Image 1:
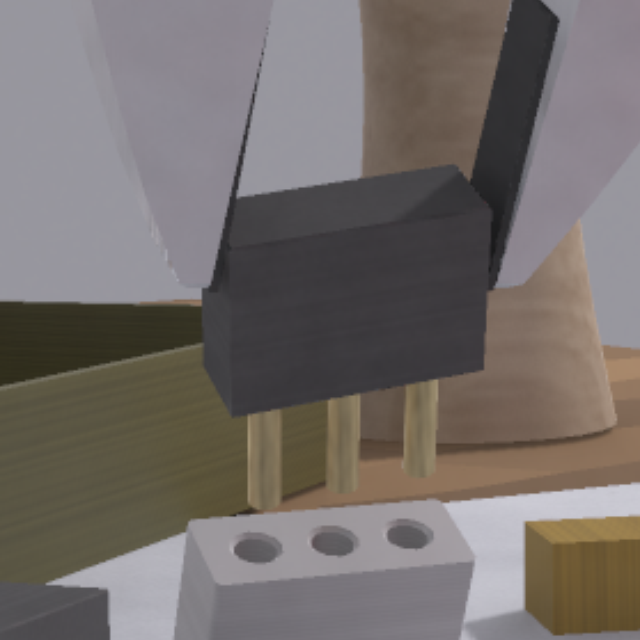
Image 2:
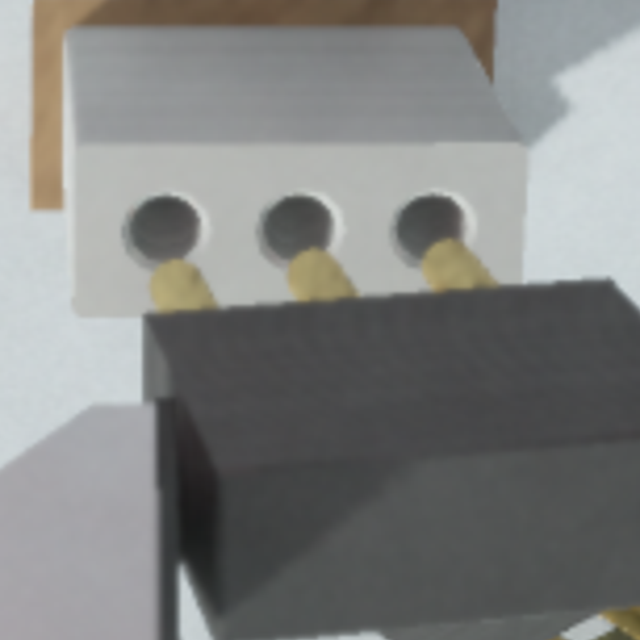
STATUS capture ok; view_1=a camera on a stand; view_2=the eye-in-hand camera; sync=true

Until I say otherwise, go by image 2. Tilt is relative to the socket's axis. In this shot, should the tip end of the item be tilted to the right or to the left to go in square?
It should be tilted to the right.
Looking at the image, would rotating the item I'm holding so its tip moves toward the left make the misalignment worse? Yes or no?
Yes
